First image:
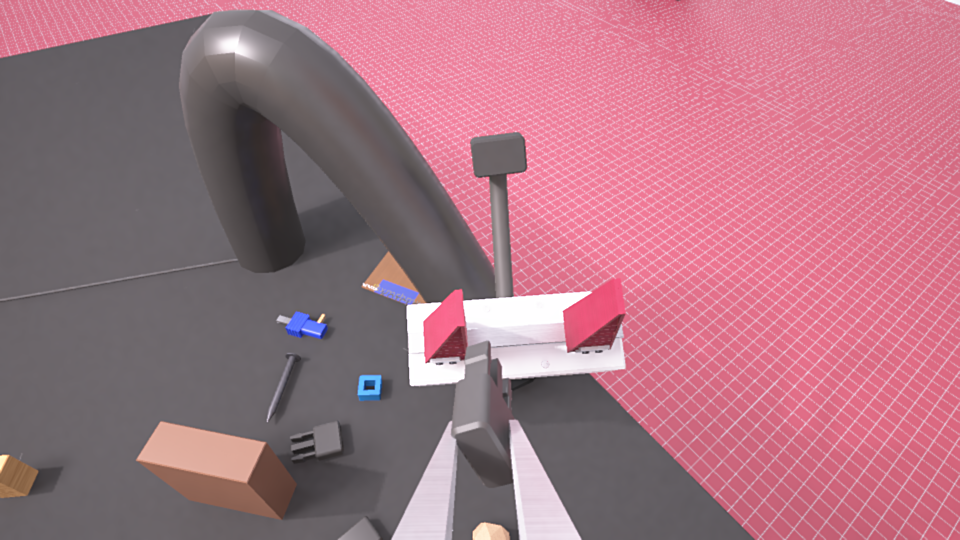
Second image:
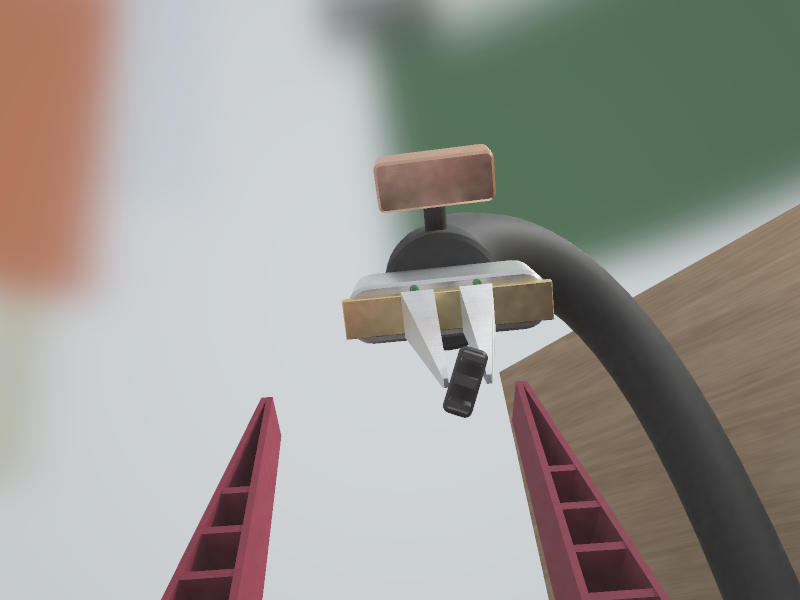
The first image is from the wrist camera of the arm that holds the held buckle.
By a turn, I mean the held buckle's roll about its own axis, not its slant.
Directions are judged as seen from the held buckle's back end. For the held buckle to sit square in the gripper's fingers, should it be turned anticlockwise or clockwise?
Clockwise
